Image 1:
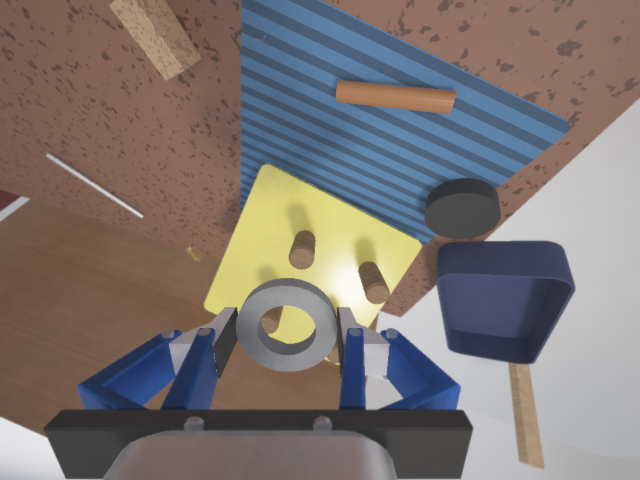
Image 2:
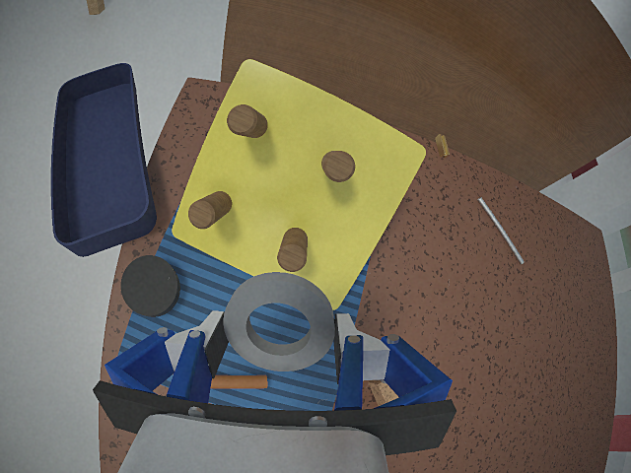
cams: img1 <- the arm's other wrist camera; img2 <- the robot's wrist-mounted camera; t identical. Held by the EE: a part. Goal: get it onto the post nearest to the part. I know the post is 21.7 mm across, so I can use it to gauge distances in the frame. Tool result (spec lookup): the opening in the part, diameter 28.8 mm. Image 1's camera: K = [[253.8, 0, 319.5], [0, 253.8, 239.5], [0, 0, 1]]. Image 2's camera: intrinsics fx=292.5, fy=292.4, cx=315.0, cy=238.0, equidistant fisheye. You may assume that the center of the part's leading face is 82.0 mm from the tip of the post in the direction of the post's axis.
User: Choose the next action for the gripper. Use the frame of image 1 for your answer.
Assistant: It's lined up and straight, so slide it straight on.
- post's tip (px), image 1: (301, 258)
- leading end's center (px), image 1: (288, 320)
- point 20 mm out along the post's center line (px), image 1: (299, 268)
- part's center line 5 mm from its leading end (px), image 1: (287, 326)
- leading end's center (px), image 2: (280, 320)
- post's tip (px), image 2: (291, 259)
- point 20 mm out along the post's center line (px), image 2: (289, 270)
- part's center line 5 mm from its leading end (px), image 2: (279, 326)
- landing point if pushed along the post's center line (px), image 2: (291, 257)
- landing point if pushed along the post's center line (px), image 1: (301, 260)
